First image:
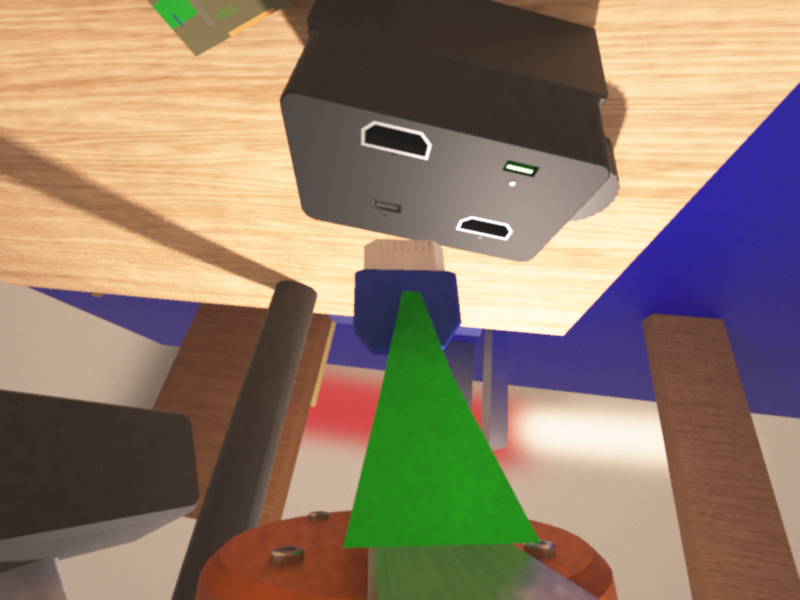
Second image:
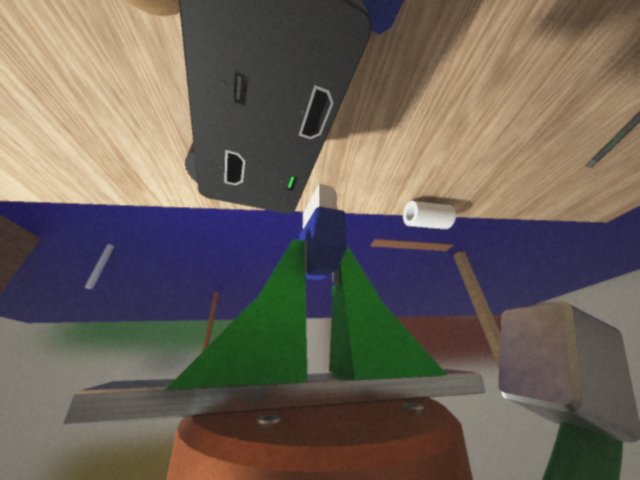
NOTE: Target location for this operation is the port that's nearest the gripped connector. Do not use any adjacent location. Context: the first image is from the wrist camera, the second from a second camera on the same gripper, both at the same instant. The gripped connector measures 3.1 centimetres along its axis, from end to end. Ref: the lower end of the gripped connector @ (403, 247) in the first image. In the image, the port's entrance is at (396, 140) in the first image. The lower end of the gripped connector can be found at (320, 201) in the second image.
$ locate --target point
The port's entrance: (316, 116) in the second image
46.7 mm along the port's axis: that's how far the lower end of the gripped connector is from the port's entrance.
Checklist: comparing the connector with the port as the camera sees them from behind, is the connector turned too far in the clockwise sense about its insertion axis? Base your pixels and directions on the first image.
No

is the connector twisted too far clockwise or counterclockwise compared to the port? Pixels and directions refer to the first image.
counterclockwise

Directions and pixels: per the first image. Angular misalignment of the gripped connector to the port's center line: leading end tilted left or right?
left

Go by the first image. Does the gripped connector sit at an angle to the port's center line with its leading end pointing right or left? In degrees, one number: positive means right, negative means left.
-10

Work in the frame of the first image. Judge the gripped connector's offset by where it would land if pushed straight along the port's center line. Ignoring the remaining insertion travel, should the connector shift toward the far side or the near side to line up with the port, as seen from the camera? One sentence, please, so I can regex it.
It should shift toward the far side.

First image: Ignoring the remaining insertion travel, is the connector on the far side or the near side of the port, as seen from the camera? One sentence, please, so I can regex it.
It is on the near side.
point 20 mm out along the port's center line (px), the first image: (387, 181)
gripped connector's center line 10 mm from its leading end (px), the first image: (404, 277)
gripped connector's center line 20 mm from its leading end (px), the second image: (320, 246)
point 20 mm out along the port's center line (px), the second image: (318, 141)
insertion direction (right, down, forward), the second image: [-0.04, -0.84, 0.53]
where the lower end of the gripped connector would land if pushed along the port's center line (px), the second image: (316, 134)
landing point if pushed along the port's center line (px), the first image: (422, 138)

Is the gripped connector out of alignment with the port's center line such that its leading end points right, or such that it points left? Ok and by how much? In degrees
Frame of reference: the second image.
3° right

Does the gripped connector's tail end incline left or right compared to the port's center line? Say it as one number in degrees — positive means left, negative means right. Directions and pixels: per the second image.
3
